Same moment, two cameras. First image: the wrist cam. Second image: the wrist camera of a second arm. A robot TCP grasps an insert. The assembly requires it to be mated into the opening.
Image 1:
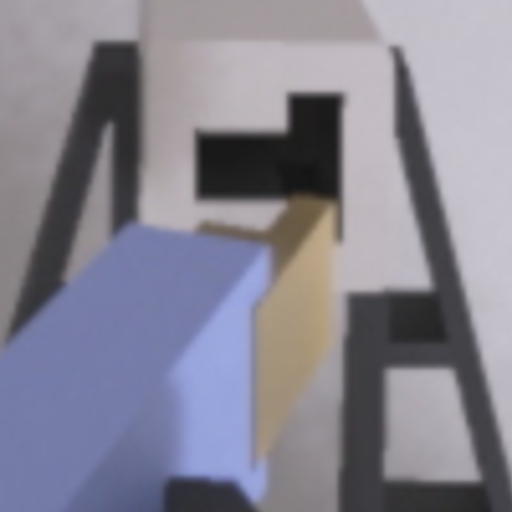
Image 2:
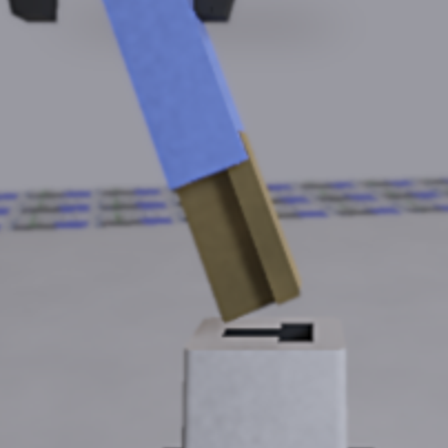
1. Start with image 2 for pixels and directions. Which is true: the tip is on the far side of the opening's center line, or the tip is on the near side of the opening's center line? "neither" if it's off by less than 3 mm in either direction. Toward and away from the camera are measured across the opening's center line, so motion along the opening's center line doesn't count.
Near side
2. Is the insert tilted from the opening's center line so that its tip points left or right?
Right
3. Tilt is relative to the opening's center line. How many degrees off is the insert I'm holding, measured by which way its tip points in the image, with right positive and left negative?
21.3°
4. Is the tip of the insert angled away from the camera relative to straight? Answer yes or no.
no
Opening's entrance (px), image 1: [268, 166]
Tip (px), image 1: [268, 257]
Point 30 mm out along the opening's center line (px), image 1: [329, 400]
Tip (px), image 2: [264, 305]
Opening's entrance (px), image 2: [268, 332]
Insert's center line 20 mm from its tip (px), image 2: [195, 119]
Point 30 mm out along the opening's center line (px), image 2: [271, 49]
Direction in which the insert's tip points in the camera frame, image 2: [0.37, 0.92, -0.16]
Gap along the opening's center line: 3.5 mm
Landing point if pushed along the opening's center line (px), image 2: [263, 341]
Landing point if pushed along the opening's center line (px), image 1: [263, 234]
